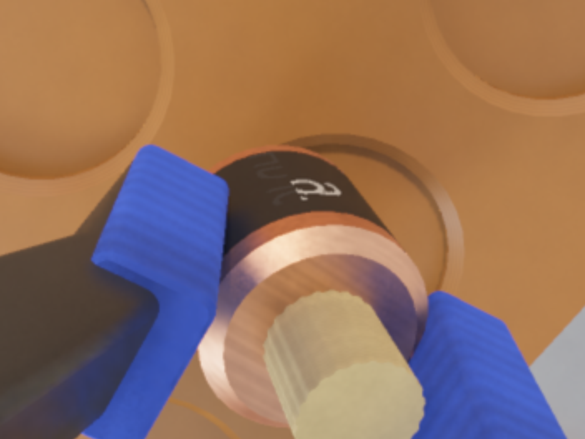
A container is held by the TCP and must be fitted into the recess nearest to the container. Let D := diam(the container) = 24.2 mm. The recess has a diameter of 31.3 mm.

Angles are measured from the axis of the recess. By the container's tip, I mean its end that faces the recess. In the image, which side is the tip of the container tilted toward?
Left
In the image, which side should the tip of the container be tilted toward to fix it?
Right
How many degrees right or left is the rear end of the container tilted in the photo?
12° right.
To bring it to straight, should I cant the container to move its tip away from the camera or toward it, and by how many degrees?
Tip away from the camera, 7°
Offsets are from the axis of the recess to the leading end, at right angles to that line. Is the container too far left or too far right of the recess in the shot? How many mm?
Left, 8 mm
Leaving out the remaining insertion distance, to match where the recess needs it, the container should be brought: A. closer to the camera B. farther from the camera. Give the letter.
B
